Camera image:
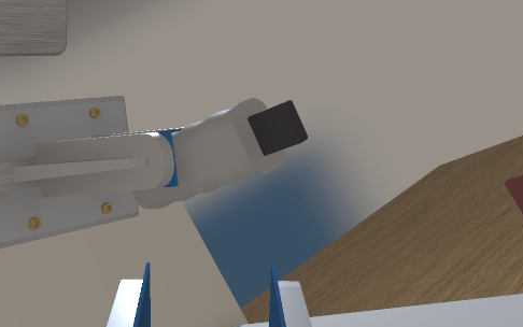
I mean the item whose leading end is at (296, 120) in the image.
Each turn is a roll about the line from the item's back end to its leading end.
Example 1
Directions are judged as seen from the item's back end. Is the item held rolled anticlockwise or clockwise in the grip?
clockwise
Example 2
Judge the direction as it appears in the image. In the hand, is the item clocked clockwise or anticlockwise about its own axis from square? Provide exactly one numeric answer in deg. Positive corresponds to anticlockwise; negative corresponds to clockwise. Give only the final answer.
13
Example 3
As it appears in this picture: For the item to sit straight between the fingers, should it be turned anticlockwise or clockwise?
clockwise
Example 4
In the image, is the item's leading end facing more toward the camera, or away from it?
toward
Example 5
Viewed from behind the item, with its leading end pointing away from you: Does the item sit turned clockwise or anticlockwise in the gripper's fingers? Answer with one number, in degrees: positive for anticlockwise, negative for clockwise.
-13
